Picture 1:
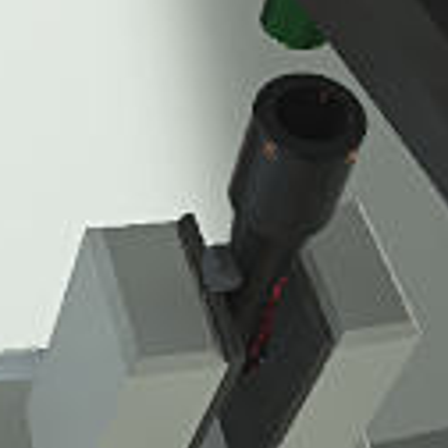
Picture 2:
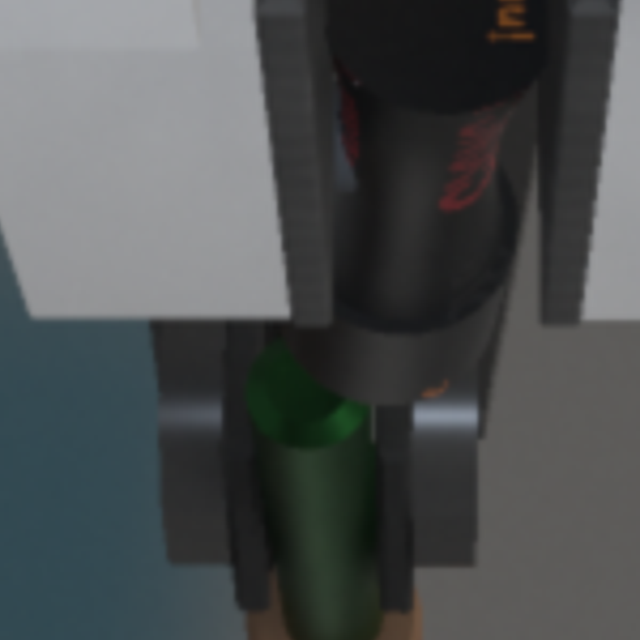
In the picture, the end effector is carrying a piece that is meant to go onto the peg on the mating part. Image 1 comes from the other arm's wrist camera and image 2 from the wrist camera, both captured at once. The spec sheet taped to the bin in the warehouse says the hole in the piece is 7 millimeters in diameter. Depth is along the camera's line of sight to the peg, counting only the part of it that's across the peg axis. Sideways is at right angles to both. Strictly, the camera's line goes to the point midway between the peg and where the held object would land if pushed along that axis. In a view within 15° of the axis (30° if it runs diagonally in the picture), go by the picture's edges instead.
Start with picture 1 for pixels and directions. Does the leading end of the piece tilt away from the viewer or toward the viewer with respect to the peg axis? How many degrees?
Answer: toward, 5 deg

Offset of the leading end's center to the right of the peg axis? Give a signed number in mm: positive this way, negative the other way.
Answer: 4.1

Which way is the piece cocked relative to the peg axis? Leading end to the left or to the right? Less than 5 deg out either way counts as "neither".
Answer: neither

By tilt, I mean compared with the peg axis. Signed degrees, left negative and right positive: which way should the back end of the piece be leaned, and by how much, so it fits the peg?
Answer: -2°
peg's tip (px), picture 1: (292, 33)
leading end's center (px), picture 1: (311, 113)
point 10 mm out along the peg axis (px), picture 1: (263, 117)
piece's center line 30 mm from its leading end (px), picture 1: (241, 303)
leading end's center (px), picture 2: (385, 301)
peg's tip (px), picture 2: (307, 382)
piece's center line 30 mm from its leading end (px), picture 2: (429, 67)
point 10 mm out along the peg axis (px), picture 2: (300, 313)
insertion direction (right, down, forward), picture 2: [0.03, 0.35, 0.94]
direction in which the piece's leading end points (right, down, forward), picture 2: [-0.05, 0.30, 0.95]
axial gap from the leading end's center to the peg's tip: 8.9 mm
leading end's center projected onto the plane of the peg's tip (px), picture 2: (387, 363)
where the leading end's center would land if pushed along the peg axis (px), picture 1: (339, 38)
